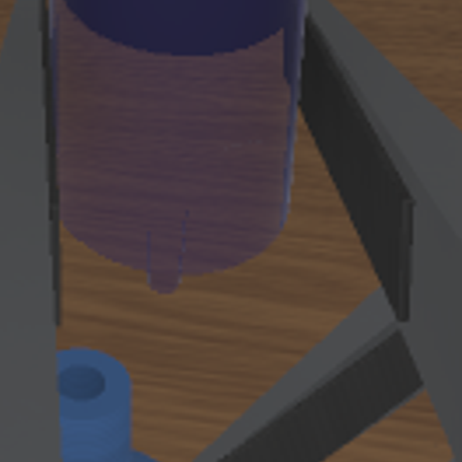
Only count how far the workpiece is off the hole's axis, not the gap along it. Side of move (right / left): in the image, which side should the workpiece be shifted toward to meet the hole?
Left
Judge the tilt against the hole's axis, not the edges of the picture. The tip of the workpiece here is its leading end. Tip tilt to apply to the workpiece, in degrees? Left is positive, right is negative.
-2°
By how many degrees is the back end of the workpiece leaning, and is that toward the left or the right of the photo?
2°, toward the right.
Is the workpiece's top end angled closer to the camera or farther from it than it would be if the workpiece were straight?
It's angled closer to the camera.
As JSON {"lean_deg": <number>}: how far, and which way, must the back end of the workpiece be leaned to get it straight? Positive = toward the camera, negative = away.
{"lean_deg": -9}
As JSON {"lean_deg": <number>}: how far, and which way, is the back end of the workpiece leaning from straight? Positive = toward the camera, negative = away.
{"lean_deg": 9}
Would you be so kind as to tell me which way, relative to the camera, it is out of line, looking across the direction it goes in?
Away from the camera
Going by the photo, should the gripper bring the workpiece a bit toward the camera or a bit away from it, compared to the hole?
A bit toward the camera, 1.2 mm.
